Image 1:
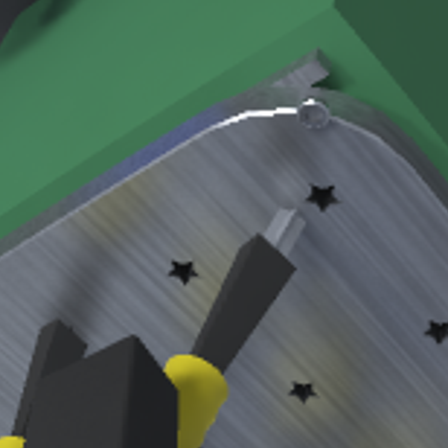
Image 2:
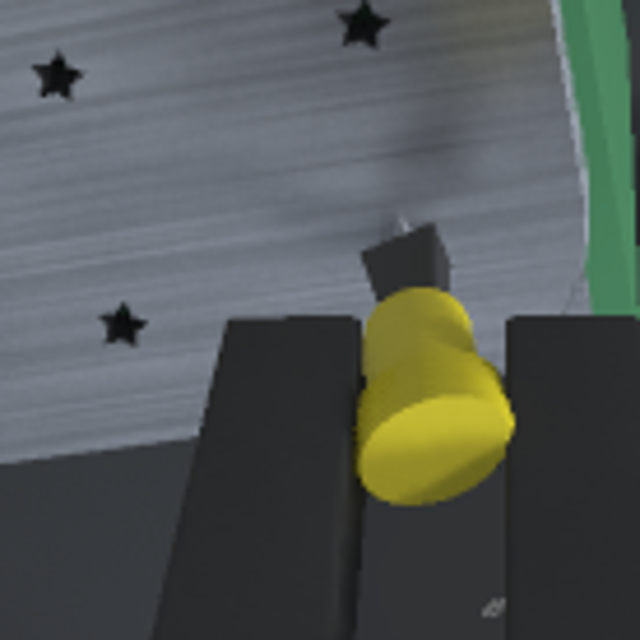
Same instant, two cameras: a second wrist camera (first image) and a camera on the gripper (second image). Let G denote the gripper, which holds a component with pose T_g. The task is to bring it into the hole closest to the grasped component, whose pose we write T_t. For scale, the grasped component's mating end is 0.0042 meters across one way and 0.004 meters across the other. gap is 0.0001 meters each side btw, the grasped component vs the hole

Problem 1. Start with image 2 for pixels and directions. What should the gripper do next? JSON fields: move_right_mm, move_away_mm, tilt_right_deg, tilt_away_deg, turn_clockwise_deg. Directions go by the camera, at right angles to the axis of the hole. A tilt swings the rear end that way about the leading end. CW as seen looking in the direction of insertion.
{"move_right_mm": 2.2, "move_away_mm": 5.0, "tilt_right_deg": -5, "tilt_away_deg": 11, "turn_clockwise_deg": 12}
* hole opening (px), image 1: (322, 197)
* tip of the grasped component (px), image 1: (291, 217)
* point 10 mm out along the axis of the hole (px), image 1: (313, 242)
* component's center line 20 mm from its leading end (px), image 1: (241, 304)
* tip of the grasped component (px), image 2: (402, 235)
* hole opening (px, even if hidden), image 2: (414, 283)
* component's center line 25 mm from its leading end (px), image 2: (412, 302)
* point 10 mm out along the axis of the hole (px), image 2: (405, 327)
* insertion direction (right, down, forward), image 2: [0.04, -0.46, 0.89]
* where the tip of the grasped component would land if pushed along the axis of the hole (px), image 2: (402, 232)
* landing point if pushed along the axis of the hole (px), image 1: (292, 214)

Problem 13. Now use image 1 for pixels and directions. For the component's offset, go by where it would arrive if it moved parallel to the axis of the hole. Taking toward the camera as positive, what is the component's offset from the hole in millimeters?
-4.0 mm

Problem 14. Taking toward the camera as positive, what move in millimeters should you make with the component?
4.0 mm
